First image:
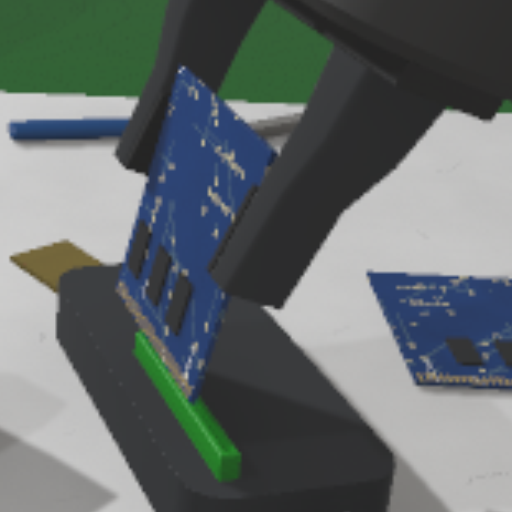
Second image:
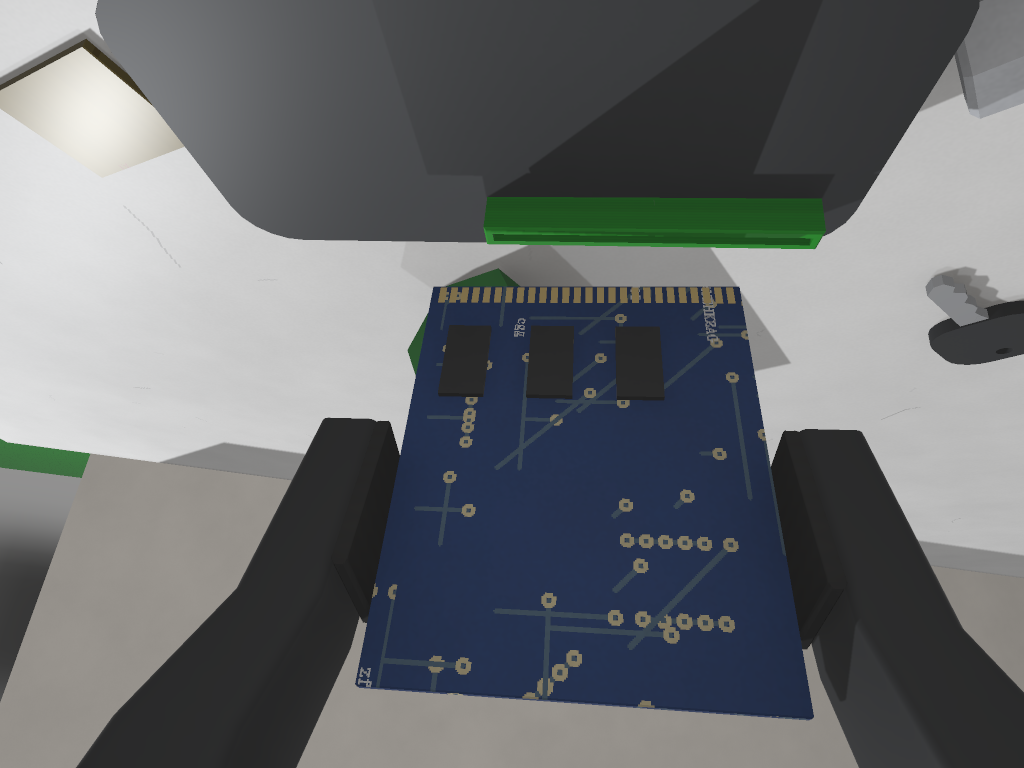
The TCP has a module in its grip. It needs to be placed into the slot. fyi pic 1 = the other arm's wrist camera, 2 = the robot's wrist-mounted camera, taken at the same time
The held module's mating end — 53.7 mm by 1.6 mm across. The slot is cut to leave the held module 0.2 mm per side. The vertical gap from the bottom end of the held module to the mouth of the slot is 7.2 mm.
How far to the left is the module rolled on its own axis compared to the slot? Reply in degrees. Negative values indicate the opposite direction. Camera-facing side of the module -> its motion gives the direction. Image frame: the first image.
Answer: 0

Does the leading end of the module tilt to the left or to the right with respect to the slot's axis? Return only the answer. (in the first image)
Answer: Left

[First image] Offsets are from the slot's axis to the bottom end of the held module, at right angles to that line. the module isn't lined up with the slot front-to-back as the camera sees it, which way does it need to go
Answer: forward, toward the camera

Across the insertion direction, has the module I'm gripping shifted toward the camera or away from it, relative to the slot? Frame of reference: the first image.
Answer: It has shifted away from the camera.

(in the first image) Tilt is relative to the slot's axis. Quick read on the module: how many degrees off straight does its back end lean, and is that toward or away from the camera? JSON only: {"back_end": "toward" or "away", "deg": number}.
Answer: {"back_end": "away", "deg": 3}

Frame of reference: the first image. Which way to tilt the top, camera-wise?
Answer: Toward the camera.
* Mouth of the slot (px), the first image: (184, 387)
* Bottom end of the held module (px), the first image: (152, 342)
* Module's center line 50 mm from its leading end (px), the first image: (206, 166)
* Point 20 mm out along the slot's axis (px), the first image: (190, 318)
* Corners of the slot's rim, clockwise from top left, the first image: (143, 334), (150, 333), (232, 450), (224, 451)
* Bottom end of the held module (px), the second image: (582, 288)
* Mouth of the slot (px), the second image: (647, 239)
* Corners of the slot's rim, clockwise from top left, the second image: (494, 234), (811, 238), (807, 245), (495, 240)
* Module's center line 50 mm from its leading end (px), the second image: (577, 567)
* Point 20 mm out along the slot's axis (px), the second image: (647, 342)
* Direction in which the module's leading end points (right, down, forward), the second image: [0.08, -0.83, 0.56]
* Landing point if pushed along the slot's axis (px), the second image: (584, 255)
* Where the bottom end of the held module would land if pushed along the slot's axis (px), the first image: (150, 366)

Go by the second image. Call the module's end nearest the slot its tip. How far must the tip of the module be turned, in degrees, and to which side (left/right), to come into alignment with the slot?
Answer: 2 degrees, right

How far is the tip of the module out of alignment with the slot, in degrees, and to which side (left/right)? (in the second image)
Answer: 2 degrees, left
